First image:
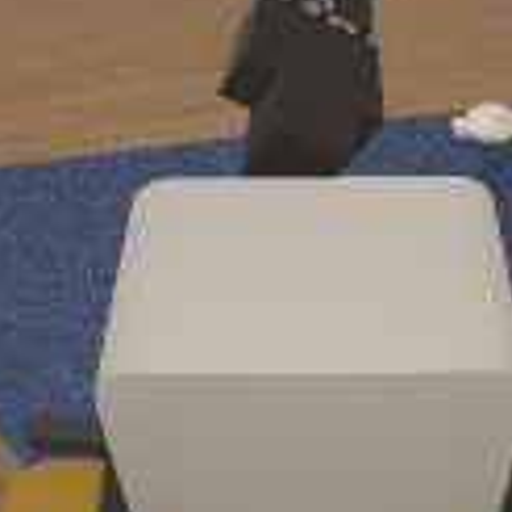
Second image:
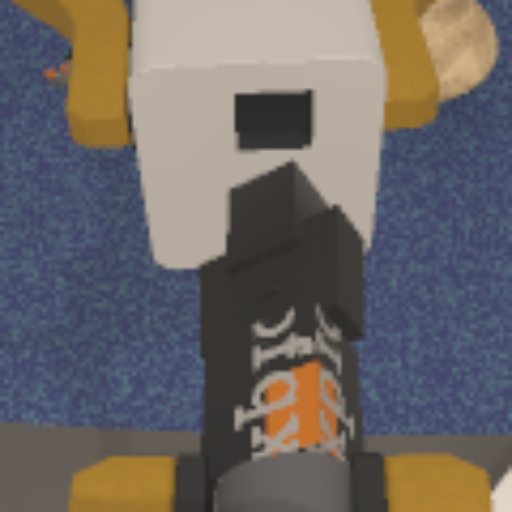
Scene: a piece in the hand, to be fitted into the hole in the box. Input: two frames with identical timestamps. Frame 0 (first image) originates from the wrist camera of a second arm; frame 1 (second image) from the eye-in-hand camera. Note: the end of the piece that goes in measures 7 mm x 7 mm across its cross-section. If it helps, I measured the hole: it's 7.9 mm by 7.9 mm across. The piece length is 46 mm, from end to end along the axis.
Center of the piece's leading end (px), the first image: (295, 168)
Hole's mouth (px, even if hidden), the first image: (292, 258)
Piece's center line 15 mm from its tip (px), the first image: (307, 54)
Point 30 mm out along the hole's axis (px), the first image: (298, 40)
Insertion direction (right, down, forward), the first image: [0.00, 0.65, -0.76]
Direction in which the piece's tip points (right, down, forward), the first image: [-0.06, 0.72, -0.69]
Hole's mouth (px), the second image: (274, 121)
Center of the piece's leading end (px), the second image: (280, 197)
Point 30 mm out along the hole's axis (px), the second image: (297, 373)
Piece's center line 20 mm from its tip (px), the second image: (282, 365)
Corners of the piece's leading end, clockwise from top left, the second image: (229, 187), (294, 157), (331, 206), (268, 234)
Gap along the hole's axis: 10.5 mm
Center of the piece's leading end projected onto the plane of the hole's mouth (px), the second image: (273, 122)
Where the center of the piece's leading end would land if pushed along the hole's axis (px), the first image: (293, 259)
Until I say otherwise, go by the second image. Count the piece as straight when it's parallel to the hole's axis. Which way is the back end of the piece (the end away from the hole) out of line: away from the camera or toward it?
Toward it
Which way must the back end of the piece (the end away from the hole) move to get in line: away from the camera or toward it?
Away from the camera
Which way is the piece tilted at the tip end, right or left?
Right
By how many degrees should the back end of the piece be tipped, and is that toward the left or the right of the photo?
3°, toward the right.
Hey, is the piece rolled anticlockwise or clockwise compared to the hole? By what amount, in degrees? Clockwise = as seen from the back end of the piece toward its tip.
31° anticlockwise
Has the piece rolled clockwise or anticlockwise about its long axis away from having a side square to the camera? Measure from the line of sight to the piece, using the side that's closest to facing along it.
Anticlockwise
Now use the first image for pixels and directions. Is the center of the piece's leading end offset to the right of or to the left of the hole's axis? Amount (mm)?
0.1 mm right
